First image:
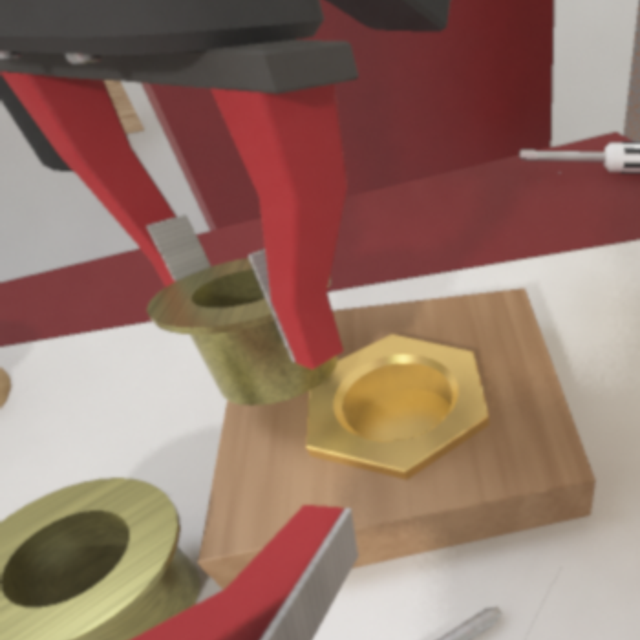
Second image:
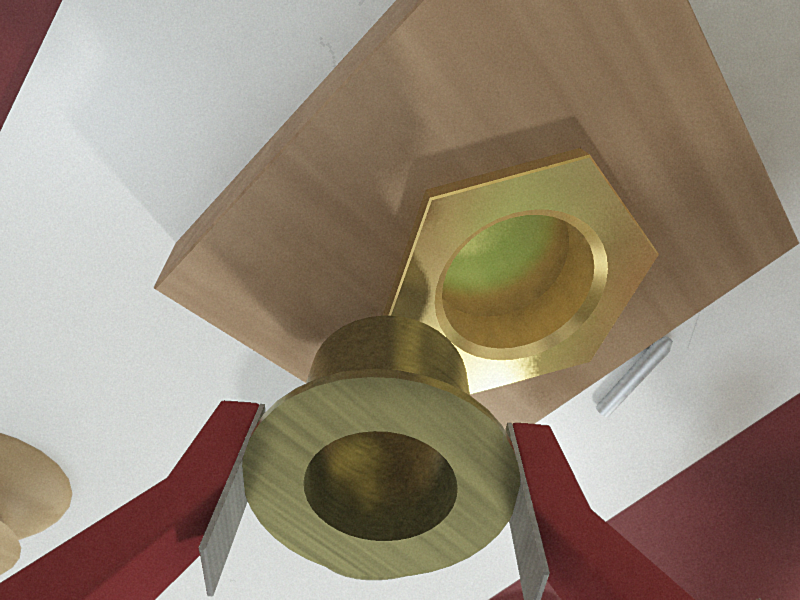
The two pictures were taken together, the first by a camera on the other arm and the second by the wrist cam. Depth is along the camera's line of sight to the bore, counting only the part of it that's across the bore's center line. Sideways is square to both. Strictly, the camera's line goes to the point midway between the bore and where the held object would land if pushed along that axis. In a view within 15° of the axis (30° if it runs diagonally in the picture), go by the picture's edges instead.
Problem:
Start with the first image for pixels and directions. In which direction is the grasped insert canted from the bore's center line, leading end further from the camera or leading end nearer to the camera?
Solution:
Nearer
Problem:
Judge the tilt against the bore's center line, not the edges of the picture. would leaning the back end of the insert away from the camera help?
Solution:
no
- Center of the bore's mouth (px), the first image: (397, 394)
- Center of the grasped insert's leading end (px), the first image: (280, 372)
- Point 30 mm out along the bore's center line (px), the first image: (378, 320)
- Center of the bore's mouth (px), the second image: (521, 292)
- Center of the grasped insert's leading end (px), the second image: (388, 383)
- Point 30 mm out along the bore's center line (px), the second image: (583, 389)
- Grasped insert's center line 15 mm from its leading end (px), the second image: (384, 433)
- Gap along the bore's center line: 0.0080 m
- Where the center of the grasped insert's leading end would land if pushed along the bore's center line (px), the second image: (384, 359)
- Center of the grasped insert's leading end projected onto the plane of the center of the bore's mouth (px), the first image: (288, 390)
